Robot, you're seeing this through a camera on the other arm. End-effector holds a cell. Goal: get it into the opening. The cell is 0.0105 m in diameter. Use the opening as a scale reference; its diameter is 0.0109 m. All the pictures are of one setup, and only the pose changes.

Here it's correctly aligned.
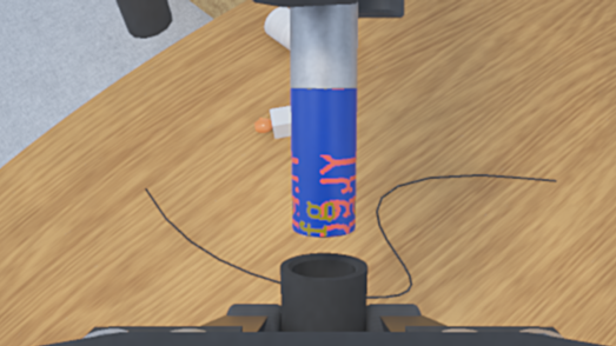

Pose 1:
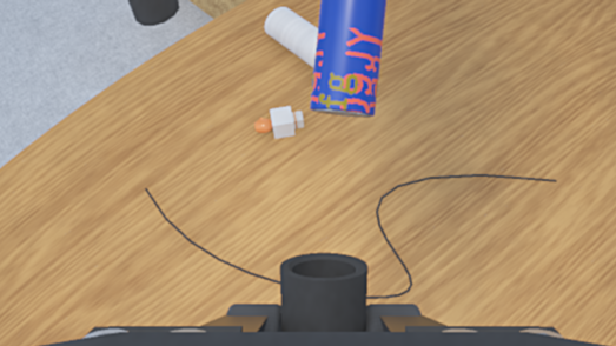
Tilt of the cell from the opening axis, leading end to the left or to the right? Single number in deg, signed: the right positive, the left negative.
-6

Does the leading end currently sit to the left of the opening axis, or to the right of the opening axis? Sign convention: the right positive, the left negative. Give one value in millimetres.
2.9
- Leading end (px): x=342, y=113
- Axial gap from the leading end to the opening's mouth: 25.6 mm

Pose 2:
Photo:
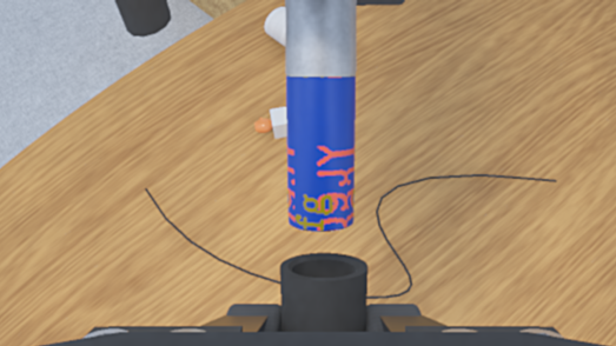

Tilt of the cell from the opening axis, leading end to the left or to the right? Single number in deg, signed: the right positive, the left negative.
0

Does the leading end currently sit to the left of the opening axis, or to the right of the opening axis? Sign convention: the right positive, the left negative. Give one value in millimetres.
-0.5
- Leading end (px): x=321, y=223
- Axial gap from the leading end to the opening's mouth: 8.2 mm

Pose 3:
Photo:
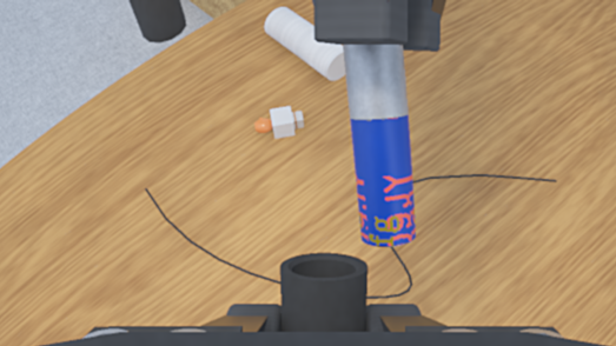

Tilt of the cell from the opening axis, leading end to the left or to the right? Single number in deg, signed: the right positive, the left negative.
6

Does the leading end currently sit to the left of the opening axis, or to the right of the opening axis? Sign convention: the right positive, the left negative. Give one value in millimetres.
11.5
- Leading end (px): x=388, y=239
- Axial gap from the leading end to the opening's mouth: 1.1 mm

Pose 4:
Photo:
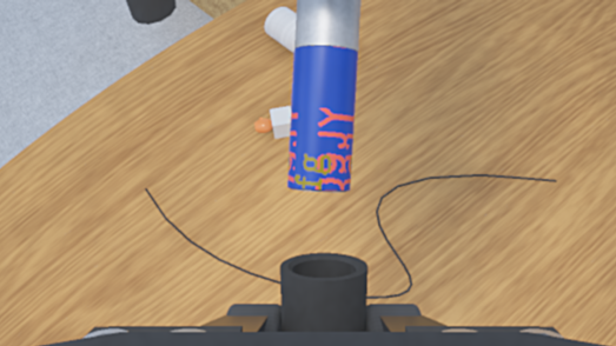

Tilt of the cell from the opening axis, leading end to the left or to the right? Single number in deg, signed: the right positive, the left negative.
-3

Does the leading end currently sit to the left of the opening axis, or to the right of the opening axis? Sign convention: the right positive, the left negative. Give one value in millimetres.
-0.9
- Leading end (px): x=318, y=190
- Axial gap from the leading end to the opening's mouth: 12.7 mm

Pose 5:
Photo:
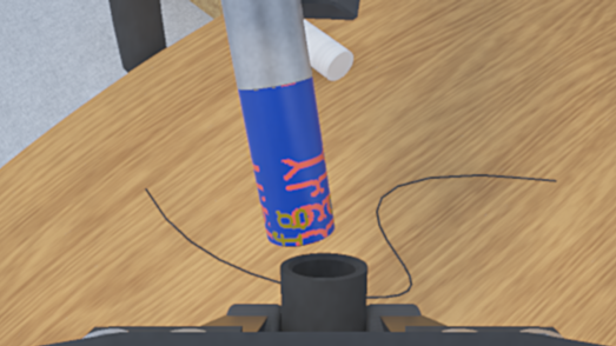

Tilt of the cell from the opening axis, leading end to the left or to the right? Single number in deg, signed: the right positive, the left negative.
8

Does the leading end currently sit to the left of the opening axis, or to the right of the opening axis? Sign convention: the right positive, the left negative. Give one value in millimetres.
-3.6
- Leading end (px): x=301, y=233
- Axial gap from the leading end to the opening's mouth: 7.9 mm
